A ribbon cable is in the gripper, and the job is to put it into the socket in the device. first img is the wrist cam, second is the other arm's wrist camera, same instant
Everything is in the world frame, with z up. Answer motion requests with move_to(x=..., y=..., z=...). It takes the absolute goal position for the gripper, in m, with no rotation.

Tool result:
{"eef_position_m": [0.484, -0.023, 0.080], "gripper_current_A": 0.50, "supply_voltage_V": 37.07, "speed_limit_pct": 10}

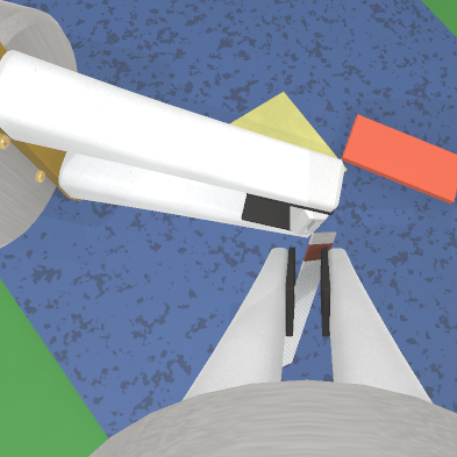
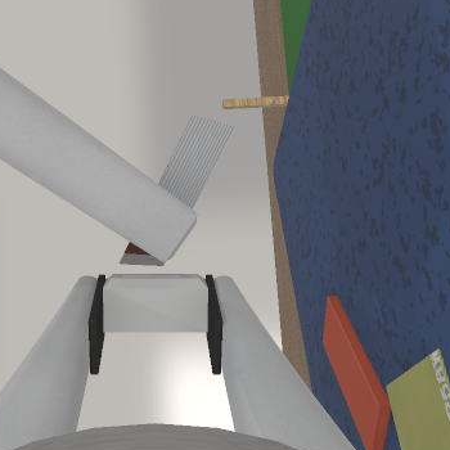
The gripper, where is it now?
[0.484, -0.023, 0.080]
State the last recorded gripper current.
0.50 A
